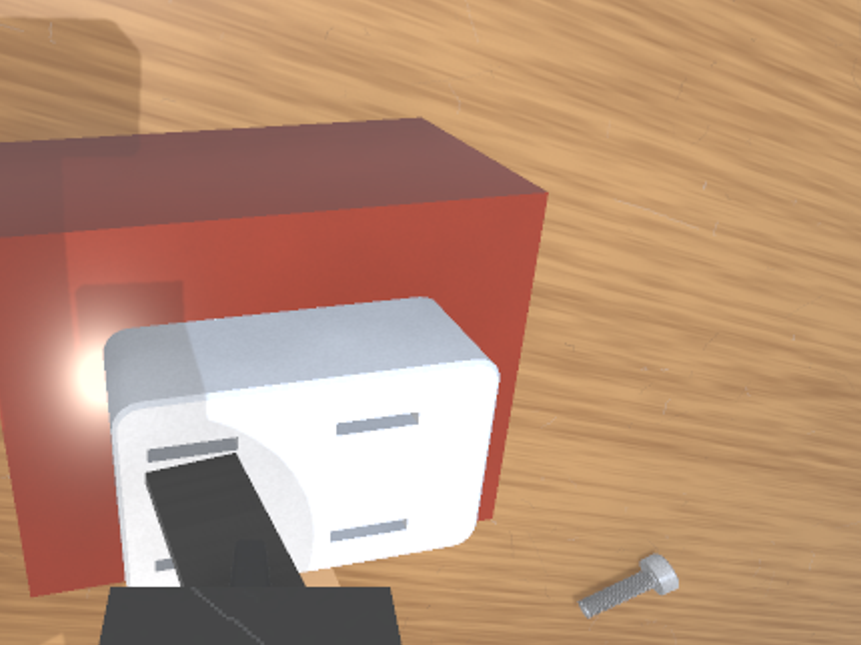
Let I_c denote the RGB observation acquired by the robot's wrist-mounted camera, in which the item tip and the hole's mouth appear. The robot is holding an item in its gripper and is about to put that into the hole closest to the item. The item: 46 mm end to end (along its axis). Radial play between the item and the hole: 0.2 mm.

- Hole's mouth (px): (193,449)
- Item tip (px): (191,467)
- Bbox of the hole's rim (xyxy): [146, 436, 238, 462]
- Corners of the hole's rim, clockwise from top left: (146,449), (238,436), (238,449), (147,462)
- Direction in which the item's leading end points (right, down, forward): [-0.33, -0.41, 0.85]
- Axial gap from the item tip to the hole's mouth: 7 mm
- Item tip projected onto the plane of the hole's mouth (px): (185,444)
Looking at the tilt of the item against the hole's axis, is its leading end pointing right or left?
Left
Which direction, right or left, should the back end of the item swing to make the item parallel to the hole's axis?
Left
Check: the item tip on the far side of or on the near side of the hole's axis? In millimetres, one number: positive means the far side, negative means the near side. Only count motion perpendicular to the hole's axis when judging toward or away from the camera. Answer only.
-2
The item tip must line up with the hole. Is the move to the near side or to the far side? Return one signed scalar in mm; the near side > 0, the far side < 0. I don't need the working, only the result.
-2
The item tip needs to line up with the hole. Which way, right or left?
Right
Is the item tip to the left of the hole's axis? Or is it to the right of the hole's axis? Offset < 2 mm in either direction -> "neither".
neither
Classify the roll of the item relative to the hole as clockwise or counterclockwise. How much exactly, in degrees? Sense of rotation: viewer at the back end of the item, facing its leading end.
0.0°
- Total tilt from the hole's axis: 6.6°
